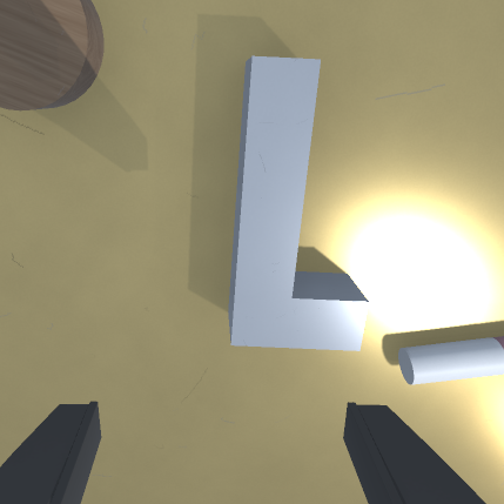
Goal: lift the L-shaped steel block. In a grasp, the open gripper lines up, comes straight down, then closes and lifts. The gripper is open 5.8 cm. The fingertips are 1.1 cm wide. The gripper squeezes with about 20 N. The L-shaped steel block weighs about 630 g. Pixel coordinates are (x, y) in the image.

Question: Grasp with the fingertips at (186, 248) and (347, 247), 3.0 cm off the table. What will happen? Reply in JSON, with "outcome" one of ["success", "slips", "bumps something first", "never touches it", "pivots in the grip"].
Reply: {"outcome": "never touches it"}
